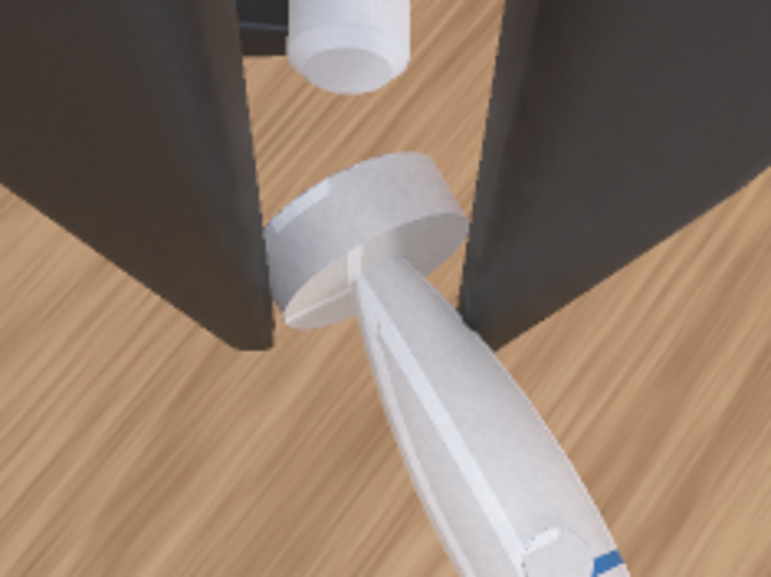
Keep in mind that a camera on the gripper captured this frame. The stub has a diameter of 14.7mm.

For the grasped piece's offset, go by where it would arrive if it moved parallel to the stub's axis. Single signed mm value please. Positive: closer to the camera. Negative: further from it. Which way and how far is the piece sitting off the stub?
-2.5

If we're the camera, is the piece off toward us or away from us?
away from us

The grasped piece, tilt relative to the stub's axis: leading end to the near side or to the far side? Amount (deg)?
near side, 2 degrees

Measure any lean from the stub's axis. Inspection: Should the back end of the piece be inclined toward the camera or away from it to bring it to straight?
The back end should be inclined 2° toward the camera.

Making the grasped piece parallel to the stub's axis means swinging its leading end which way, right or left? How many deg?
right, 29 degrees

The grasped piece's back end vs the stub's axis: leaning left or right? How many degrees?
right, 29 degrees

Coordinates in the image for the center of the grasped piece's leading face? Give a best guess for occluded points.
(343, 211)

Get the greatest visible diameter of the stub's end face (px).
89 px

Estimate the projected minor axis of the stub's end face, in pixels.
46 px

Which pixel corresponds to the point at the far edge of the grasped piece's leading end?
(341, 250)

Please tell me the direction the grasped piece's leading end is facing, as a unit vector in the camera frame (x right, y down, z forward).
[-0.47, -0.85, 0.25]

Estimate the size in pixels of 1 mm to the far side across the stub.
4.4

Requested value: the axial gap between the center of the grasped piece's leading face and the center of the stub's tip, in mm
17.4 mm

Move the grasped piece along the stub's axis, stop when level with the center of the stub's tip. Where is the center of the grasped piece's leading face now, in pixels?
(346, 82)
